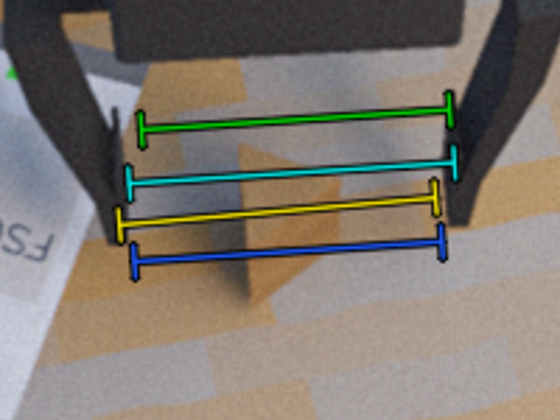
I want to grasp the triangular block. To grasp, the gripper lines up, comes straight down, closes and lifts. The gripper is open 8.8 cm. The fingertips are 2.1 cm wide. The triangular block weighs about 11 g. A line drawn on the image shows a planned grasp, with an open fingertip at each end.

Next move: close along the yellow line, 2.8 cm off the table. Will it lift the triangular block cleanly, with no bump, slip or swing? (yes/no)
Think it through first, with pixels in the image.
Open fingertips: (119, 225) and (435, 197)
Way in: clear.
The fingers overlap it by 1.2 cm from their tips.
Width at the pads: 2.6 cm
Once gripped, the pads press on it head-on.
Weight: about 11 g
Center of mass: (276, 222), 0.2 cm horizontally from the middle of where it's gripped
The pads can hold that.
Answer: yes
